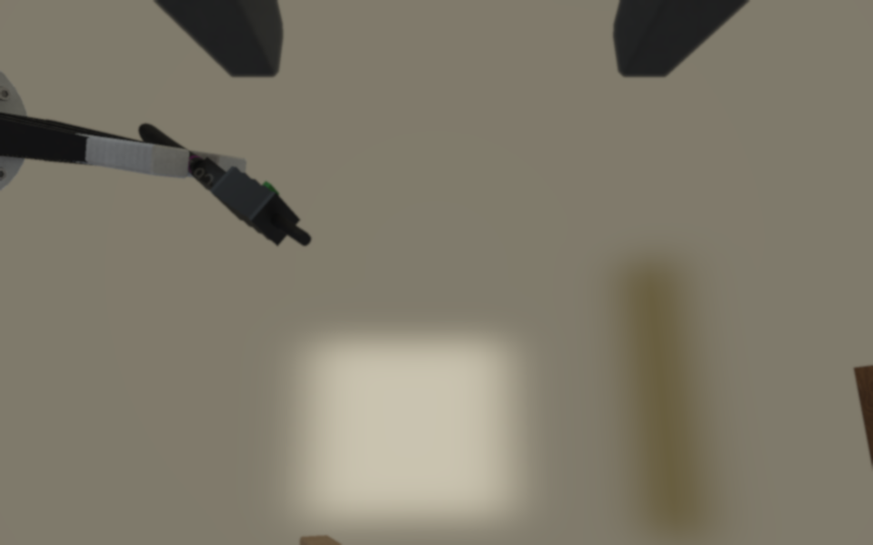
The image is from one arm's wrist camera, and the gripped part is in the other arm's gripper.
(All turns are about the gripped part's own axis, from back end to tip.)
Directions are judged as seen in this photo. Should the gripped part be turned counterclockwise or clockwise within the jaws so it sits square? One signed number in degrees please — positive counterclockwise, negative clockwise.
30
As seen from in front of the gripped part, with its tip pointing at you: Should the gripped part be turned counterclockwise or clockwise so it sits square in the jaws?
Counterclockwise
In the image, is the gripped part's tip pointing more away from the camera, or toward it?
Toward
